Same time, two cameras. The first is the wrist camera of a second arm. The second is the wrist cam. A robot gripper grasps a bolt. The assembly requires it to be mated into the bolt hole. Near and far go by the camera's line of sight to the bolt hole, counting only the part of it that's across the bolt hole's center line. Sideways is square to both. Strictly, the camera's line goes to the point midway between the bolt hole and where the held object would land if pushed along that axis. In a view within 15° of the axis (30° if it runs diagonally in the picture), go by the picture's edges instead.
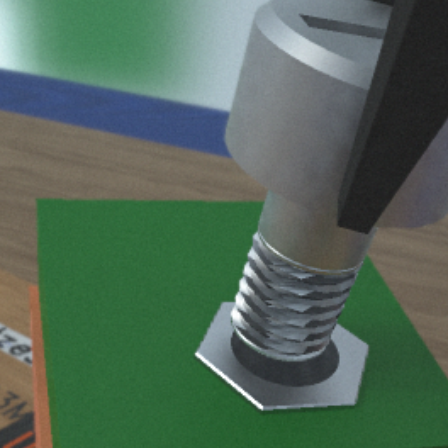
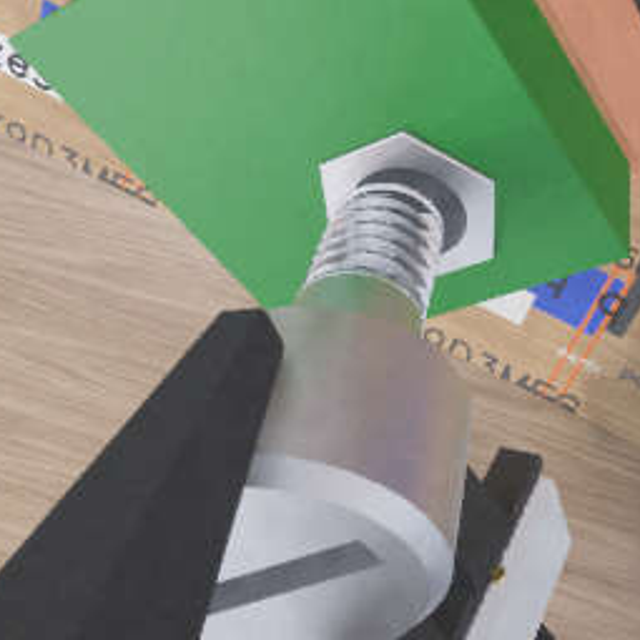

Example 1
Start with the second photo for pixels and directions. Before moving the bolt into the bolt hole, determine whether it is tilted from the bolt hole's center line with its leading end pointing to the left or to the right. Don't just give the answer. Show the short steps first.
Leading end at (390, 223)
50 mm back along its center line: (287, 532)
If it were straight, that would be at (254, 536)
The difference has a component of 29.6 px to the right
At about 8.95 px/mm, that's 29.6 / 8.95 = 3.3 mm
Its tail end leans asin(3.3 / 50) = 4° that way, so its leading end points to the left
Answer: Left

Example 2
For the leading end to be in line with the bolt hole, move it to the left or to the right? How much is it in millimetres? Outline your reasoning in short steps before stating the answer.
Leading end at (390, 223), bolt hole at (408, 214)
Gap along the axis ≈ 3.4 mm
Pushed straight in, it lands at (396, 210)
Its miss has a component of 12.9 px to the left
Scale that way ≈ 5.57 px/mm
Offset = 12.9 / 5.57 = 2.3 mm
Answer: 2.3 mm right

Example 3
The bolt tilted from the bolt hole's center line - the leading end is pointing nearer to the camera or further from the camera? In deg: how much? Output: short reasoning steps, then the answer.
If it were straight, the bolt would be seen about 47° from end-on
It's seen about 44° from end-on
Its tail end leans 47 - 44 = 3° nearer to the camera, so its leading end points further from the camera
Answer: 3° further
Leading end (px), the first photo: (278, 329)
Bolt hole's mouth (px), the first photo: (285, 348)
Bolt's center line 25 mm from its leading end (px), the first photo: (320, 216)
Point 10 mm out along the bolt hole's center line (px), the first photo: (296, 307)
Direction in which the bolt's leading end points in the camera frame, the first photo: [-0.22, 0.71, 0.66]
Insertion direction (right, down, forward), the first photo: [-0.14, 0.72, 0.68]
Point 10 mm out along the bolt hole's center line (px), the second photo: (391, 255)
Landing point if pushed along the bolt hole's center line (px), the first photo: (275, 343)

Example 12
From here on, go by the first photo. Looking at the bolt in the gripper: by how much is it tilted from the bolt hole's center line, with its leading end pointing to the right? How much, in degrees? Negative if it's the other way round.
-5
